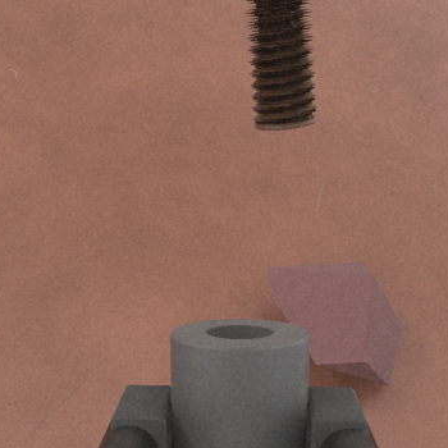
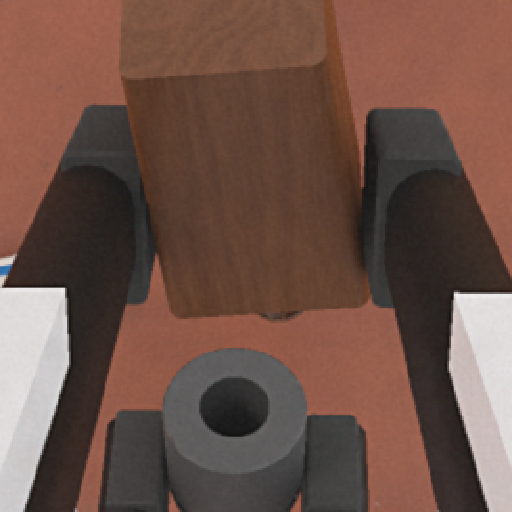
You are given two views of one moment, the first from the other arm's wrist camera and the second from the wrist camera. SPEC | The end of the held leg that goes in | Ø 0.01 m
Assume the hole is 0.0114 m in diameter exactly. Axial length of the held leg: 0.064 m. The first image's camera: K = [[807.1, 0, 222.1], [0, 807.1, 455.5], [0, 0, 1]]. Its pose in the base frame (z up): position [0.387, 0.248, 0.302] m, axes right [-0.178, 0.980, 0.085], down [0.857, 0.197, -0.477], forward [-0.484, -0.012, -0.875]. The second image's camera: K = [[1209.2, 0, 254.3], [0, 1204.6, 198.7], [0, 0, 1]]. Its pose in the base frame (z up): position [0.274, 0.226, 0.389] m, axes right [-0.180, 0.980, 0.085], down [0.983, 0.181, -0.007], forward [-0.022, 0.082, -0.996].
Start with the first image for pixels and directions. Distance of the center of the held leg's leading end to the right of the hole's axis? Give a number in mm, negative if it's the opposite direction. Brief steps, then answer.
Tip at (285, 124), hole at (239, 331)
Gap along the axis ≈ 32.3 mm
Pushed straight in, it lands at (279, 333)
Its miss has a component of 39.6 px to the right
Scale that way ≈ 5.96 px/mm
Offset = 39.6 / 5.96 = 6.6 mm
Answer: 6.6
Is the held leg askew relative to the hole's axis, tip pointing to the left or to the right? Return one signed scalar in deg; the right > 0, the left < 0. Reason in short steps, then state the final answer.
Tip at (285, 124)
10 mm back along its center line: (281, 52)
If it were straight, that would be at (287, 52)
The difference has a component of 6.8 px to the left
At about 6.77 px/mm, that's 6.8 / 6.77 = 1.0 mm
Its back end leans asin(1.0 / 10) = 6° that way, so its tip points to the right
Answer: 6
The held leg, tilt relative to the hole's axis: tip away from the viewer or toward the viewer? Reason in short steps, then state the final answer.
If it were straight, the held leg would be seen about 91° from end-on
It's seen about 82° from end-on
Its back end leans 91 - 82 = 9° toward the viewer, so its tip points away from the viewer
Answer: away
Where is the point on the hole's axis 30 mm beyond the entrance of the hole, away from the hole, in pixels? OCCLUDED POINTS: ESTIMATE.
(242, 140)
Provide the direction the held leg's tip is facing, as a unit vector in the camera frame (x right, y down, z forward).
[0.11, 0.86, 0.50]
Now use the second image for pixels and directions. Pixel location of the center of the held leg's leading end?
(279, 292)
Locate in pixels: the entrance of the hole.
(234, 406)
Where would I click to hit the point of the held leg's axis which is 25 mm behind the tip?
(261, 201)
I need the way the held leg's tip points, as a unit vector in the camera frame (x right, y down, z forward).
[0.10, 0.52, 0.85]
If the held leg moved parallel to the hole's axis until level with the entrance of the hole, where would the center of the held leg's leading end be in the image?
(275, 411)
